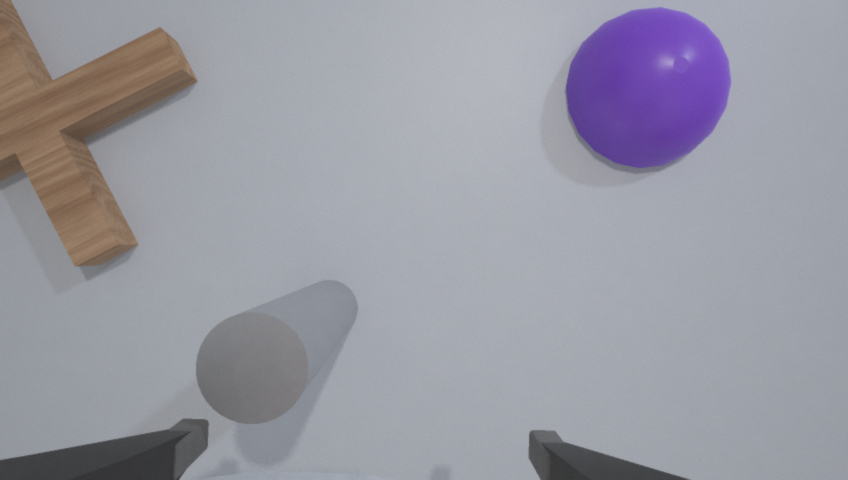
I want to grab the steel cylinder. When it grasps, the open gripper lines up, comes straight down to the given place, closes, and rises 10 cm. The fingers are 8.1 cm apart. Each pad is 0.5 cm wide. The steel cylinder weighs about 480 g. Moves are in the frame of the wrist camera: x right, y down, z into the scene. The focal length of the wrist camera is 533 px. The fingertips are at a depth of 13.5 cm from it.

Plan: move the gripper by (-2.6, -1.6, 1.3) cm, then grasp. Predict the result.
It's held firmly, and lifts cleanly.

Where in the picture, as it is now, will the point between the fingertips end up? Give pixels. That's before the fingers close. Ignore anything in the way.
(281, 364)

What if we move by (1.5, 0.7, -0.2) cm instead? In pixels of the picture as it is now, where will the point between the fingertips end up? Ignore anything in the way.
(428, 471)

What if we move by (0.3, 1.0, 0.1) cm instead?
(382, 475)

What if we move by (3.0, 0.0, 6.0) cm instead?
(467, 378)

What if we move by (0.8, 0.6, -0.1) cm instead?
(401, 466)
